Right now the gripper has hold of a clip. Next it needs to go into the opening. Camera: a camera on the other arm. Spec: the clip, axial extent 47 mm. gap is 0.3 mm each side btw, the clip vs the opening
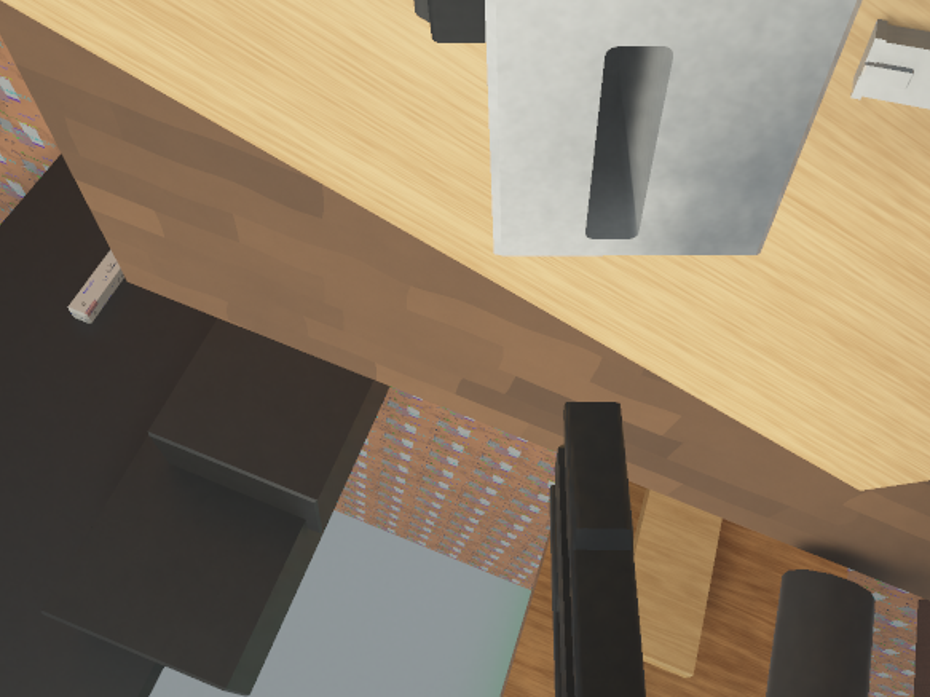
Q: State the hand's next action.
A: Shift the clip 5.9 mm right and 20.5 mm towards the camera. Then guide it straight in.
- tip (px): (581, 452)
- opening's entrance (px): (623, 155)
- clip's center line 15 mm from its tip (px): (590, 628)
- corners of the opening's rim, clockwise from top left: (605, 46), (675, 46), (637, 239), (584, 239)
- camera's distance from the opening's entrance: 7.1 cm
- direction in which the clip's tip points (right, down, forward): [0.01, -0.78, 0.62]
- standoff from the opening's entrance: 18.3 mm
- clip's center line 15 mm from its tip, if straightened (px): (590, 628)
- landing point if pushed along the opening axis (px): (572, 289)
